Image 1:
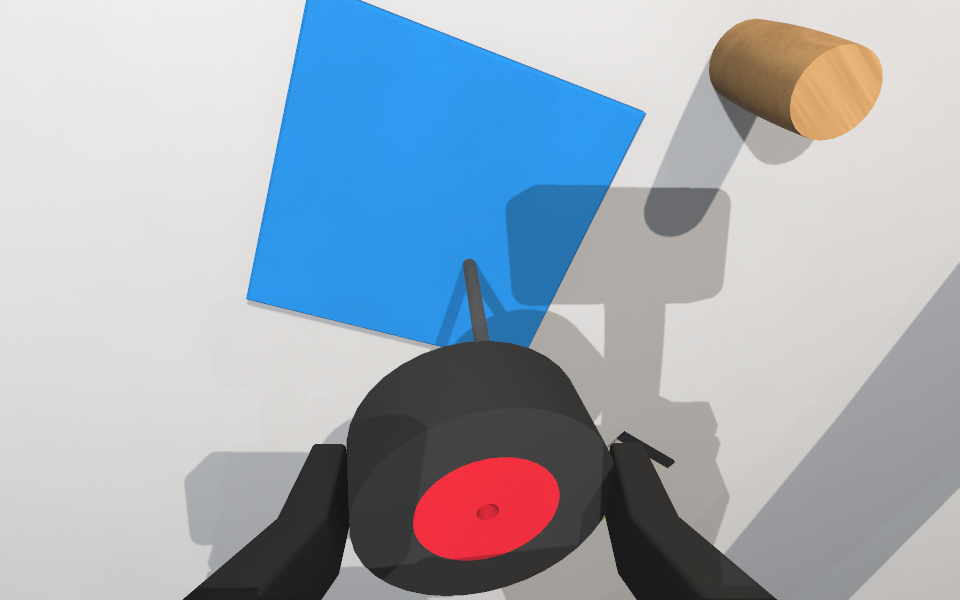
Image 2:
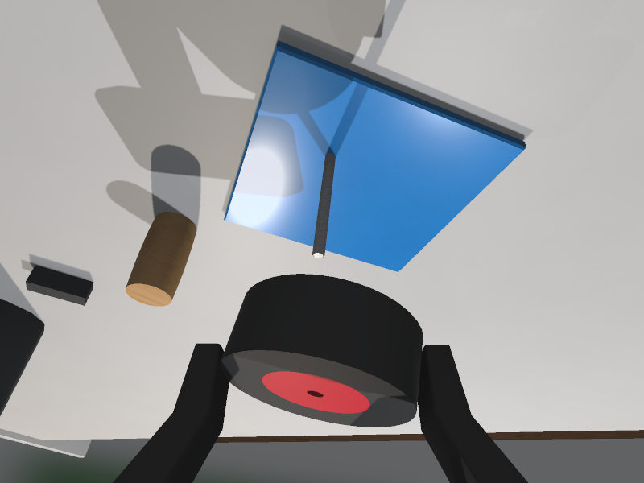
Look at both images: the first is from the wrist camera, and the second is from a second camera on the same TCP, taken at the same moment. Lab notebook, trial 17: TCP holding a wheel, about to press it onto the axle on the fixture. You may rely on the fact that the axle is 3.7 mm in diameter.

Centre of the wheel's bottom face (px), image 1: (466, 435)
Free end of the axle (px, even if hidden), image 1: (483, 353)
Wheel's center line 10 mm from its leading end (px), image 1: (477, 473)
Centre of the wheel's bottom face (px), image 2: (331, 322)
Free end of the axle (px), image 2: (318, 255)
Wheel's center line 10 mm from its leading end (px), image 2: (323, 359)
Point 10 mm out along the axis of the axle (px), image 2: (314, 284)
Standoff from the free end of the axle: 22 mm
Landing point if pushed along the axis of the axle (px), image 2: (337, 251)
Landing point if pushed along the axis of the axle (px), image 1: (459, 364)

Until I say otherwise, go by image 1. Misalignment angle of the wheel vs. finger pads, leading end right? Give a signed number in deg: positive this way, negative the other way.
-12

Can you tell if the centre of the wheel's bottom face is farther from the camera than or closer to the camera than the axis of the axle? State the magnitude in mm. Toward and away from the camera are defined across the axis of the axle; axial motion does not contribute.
2 mm farther

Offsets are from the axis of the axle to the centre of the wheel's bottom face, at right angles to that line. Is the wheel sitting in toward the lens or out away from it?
out

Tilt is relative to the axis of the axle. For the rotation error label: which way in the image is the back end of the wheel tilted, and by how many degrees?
Right, 7°
